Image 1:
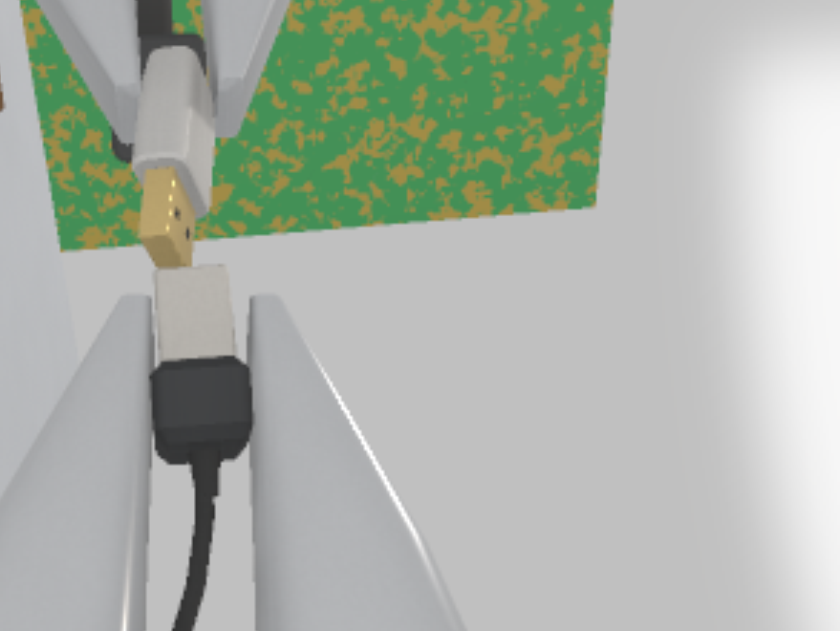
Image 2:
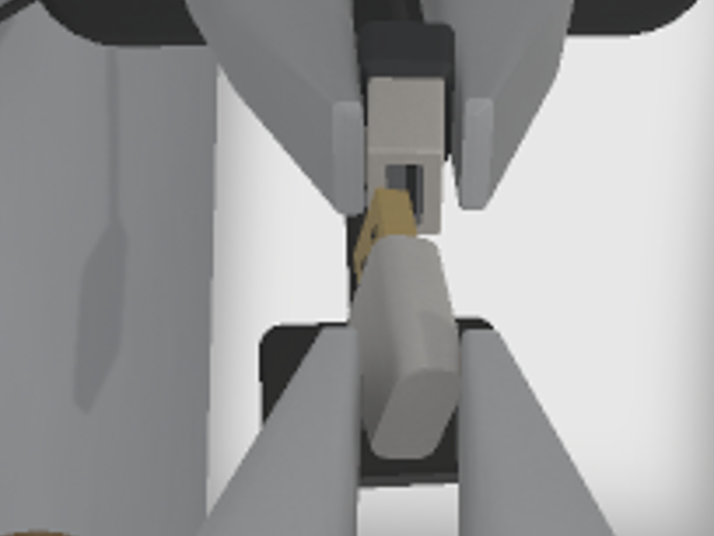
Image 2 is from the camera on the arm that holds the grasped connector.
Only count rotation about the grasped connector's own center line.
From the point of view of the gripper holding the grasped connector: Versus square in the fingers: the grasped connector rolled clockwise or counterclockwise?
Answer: clockwise
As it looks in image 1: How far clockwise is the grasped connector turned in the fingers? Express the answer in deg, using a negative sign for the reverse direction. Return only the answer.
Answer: -16
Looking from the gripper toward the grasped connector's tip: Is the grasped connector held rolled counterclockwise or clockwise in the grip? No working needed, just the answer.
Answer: clockwise
